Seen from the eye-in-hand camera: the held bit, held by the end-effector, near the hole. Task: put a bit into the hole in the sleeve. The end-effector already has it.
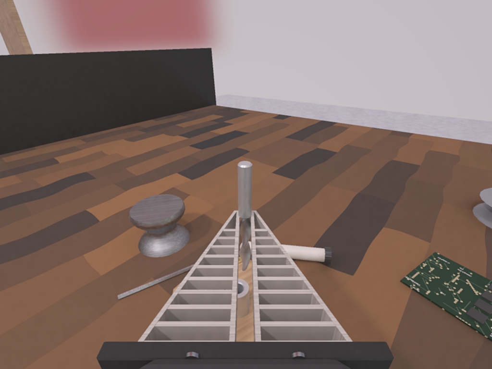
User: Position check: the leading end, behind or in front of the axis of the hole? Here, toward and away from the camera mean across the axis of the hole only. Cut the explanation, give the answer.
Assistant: behind
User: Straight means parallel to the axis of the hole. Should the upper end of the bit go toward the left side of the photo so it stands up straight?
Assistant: Yes
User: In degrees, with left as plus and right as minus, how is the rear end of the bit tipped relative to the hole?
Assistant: -2°
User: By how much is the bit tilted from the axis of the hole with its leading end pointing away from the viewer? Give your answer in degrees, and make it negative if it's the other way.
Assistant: 0
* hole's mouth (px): (237, 288)
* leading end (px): (244, 266)
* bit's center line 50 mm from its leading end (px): (244, 208)
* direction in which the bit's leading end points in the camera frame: [0.00, 0.88, 0.47]
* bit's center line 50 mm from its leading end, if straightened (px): (242, 208)
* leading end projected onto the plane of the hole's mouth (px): (245, 284)
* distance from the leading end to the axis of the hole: 7.1 mm
